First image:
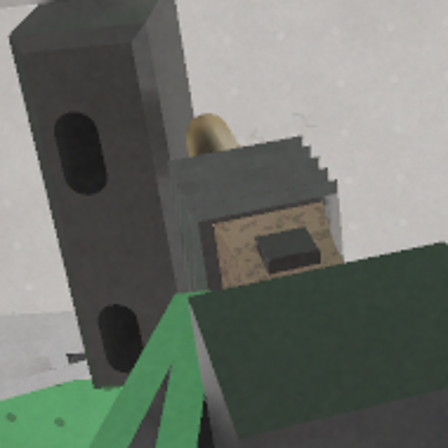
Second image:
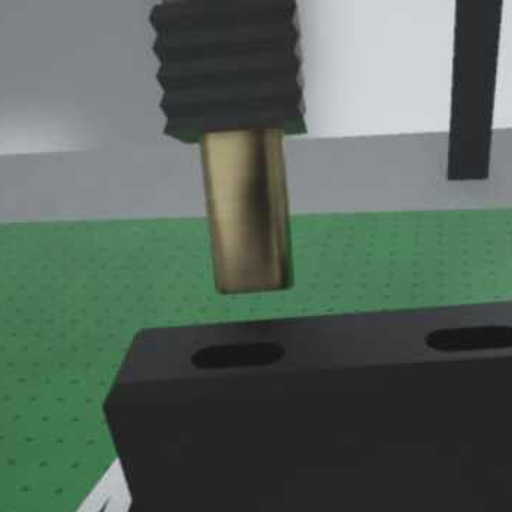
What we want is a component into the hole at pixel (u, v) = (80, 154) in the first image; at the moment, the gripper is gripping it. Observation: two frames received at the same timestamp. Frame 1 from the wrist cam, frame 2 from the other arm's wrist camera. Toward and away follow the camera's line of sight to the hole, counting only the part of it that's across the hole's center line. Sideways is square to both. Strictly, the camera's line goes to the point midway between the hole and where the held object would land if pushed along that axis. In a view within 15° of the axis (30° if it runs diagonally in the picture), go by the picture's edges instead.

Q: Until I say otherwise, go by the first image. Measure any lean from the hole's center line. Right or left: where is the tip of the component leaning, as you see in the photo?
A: left
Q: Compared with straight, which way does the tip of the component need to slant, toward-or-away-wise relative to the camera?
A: Toward the camera
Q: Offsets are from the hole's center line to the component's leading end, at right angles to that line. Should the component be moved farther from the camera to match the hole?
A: Yes
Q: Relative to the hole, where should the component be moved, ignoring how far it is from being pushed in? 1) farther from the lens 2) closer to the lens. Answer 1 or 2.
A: 1
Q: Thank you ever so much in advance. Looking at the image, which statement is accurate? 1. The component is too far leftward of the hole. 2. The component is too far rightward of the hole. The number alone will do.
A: 2
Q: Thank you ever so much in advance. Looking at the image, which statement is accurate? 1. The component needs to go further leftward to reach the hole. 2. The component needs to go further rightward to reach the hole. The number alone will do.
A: 1
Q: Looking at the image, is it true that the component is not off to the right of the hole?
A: No
